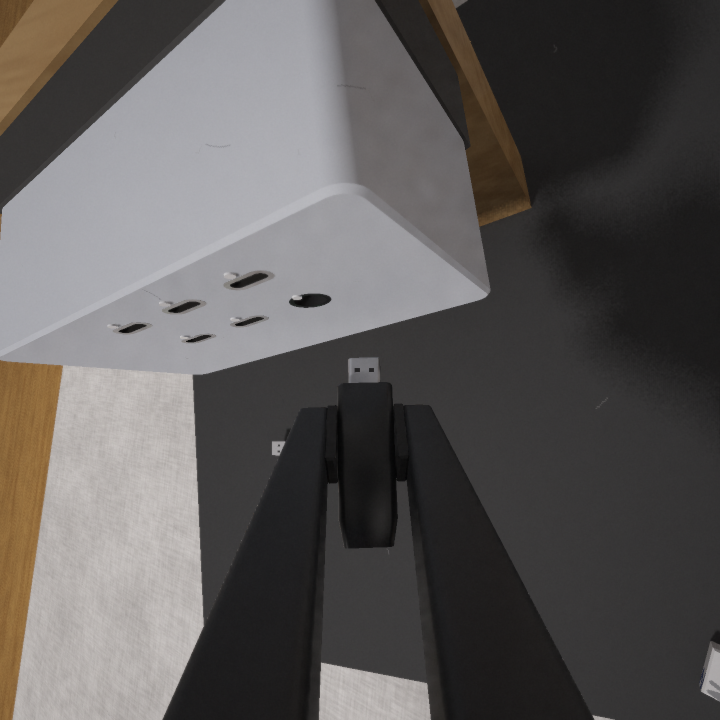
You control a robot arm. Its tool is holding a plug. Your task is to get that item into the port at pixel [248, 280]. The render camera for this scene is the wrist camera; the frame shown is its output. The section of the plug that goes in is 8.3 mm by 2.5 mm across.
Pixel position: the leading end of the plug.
x=364, y=358

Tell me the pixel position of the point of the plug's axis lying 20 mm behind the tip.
x=366, y=436

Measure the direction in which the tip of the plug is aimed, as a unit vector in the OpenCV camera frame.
[-0.03, -0.97, 0.26]

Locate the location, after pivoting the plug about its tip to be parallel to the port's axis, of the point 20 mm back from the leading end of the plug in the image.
x=372, y=436

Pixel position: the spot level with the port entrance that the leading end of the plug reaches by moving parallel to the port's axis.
x=359, y=322

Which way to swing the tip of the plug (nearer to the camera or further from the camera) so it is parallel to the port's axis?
nearer

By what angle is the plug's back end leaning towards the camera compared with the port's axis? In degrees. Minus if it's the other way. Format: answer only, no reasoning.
3

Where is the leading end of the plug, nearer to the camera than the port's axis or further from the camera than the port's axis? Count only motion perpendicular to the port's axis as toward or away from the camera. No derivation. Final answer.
further

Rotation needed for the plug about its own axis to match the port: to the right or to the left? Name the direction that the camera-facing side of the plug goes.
left

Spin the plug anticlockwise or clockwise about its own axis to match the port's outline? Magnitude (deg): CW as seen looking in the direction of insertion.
33 degrees anticlockwise

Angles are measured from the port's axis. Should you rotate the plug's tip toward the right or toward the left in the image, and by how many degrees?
Toward the left, 5°

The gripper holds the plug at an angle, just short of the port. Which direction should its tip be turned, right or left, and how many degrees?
Left, 5 degrees
